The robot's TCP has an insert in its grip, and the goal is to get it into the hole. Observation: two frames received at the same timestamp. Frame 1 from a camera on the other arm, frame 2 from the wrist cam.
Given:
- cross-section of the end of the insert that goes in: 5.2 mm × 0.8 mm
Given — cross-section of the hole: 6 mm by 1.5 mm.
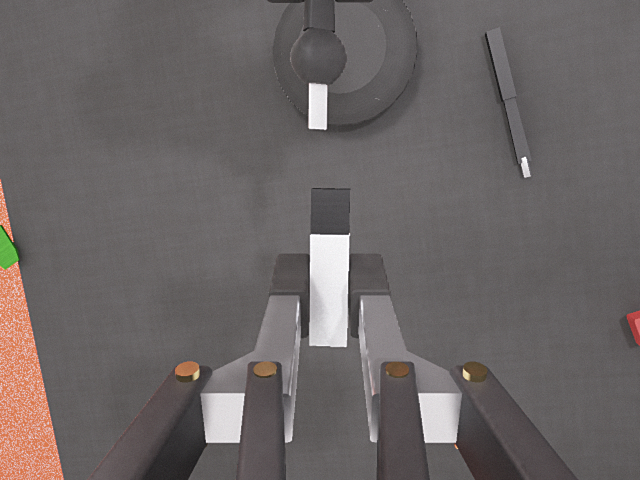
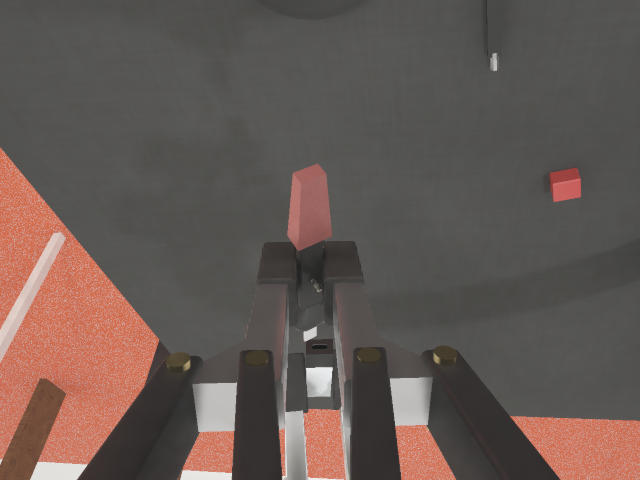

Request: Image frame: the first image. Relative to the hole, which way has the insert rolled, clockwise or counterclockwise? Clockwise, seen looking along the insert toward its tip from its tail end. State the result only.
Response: Counterclockwise
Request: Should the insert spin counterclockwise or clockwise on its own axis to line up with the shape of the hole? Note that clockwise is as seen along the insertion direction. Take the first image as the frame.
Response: Clockwise
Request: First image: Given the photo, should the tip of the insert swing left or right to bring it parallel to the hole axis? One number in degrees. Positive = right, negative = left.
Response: 0
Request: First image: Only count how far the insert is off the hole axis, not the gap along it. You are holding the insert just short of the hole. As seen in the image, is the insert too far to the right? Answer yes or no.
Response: No
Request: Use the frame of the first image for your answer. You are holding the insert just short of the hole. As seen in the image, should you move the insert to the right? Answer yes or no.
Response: Yes
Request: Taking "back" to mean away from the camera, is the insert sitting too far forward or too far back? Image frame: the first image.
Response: too far forward
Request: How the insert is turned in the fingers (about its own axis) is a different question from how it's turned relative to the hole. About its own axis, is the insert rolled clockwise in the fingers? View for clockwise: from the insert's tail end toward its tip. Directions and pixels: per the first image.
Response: No
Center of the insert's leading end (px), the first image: [317, 129]
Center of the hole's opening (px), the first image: [331, 188]
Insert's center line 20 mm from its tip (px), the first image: [318, 51]
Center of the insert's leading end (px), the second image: [310, 337]
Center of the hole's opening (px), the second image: [319, 346]
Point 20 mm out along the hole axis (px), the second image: [320, 322]
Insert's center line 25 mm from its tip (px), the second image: [310, 300]
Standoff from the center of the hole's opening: 16.2 mm
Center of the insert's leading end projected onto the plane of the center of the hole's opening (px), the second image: [310, 357]
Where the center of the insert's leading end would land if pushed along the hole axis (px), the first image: [316, 189]
